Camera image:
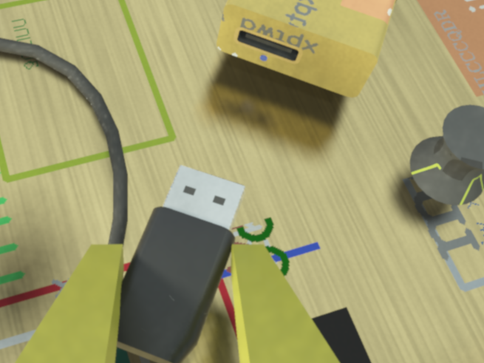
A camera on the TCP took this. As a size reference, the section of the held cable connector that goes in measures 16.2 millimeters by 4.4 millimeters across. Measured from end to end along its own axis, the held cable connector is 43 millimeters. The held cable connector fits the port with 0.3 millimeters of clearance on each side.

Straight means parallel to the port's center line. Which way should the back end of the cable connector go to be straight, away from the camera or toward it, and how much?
Toward the camera, 3 degrees.
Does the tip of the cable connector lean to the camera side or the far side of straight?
It leans to the camera side, by 3°.
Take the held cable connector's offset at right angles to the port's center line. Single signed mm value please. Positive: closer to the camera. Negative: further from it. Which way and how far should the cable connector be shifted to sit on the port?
-3.6
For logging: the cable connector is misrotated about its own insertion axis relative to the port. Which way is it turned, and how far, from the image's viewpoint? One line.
counterclockwise 6 degrees
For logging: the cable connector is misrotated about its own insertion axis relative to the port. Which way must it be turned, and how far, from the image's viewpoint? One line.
clockwise 6 degrees
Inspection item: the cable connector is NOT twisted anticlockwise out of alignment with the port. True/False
False
